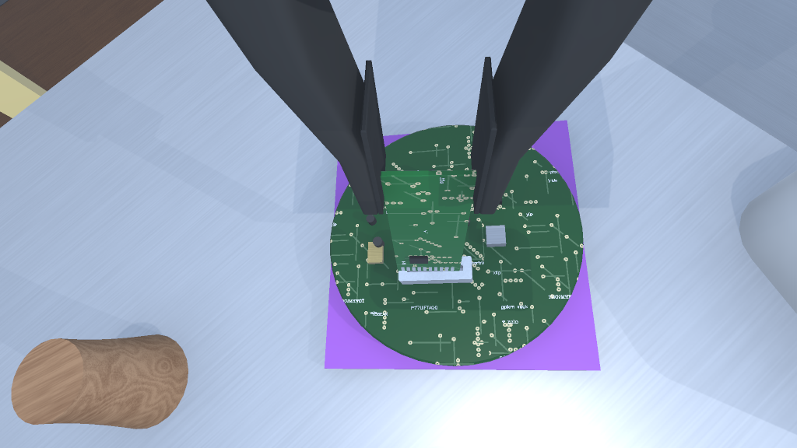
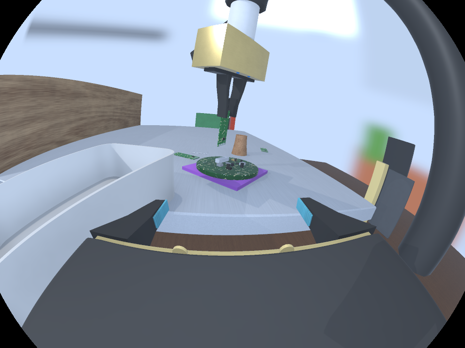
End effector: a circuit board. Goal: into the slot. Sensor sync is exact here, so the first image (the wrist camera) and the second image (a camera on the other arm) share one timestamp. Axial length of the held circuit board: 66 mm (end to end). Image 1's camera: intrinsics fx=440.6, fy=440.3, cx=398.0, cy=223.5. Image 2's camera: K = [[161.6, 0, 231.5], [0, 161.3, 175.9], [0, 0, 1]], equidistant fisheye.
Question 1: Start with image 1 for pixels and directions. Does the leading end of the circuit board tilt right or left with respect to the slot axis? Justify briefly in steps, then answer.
Leading end at x=428, y=268
50 mm back along its center line: x=428, y=204
If it were straight, that would be at x=406, y=224
The difference has a component of 21.9 px right
At about 3.73 px/mm, that's 21.9 / 3.73 = 5.9 mm
Its upper end leans asin(5.9 / 50) = 7° that way, so its leading end points left
Final answer: Left

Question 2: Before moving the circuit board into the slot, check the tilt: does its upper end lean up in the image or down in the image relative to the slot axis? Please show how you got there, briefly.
Leading end at x=428, y=268
50 mm back along its center line: x=428, y=204
If it were straight, that would be at x=406, y=224
The difference has a component of 19.9 px up in the image
At about 3.51 px/mm, that's 19.9 / 3.51 = 5.7 mm
Its upper end leans asin(5.7 / 50) = 7° that way, so its leading end points down in the image
Final answer: Up

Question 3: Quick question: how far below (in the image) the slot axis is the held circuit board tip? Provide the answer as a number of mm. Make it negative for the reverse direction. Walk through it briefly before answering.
Leading end at x=428, y=268, slot at x=434, y=268
Gap along the axis ≈ 23.1 mm
Pushed straight in, it lands at x=435, y=281
Its miss has a component of 13.2 px down in the image
Scale that way ≈ 2.33 px/mm
Offset = 13.2 / 2.33 = 5.7 mm
Final answer: 5.7
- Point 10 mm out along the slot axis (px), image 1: x=432, y=262
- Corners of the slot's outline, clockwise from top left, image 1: x=407, y=266, x=462, y=264, x=463, y=270, x=407, y=272
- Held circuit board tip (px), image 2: x=221, y=145
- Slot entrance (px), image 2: x=222, y=157
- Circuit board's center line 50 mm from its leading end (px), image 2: x=224, y=119
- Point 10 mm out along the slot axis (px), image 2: x=223, y=152
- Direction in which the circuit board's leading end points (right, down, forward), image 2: [-0.15, 0.86, 0.49]
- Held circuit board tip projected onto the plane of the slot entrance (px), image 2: x=220, y=157
